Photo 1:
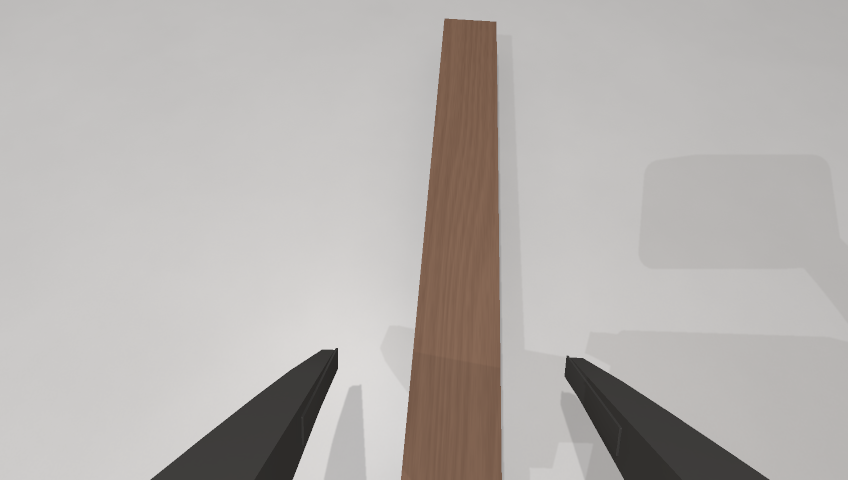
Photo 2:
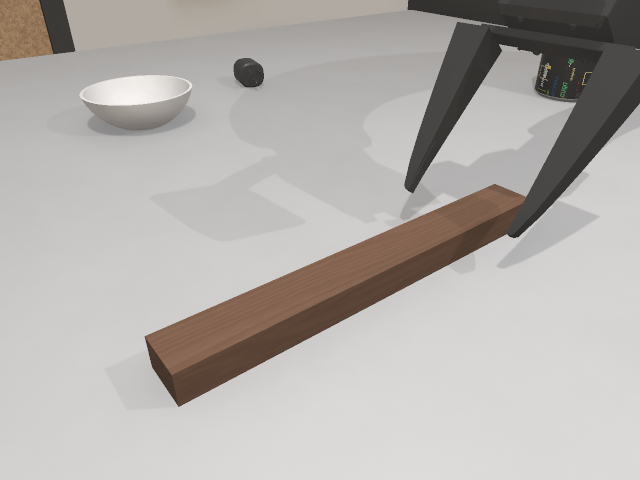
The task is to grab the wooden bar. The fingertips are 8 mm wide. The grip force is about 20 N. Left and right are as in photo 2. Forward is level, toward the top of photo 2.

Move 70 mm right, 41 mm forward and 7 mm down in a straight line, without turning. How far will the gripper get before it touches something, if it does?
All the way
